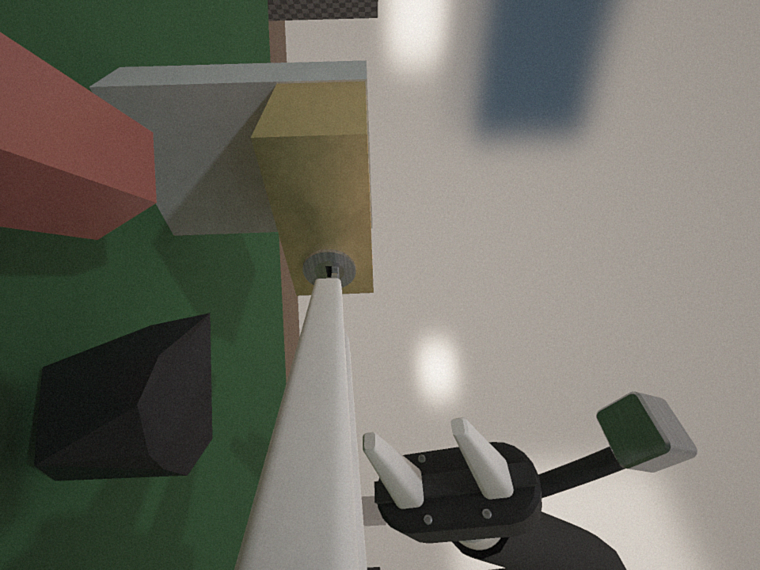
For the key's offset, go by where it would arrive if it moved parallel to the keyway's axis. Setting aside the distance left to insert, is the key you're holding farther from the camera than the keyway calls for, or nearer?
Nearer
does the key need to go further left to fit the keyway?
yes
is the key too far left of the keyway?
no
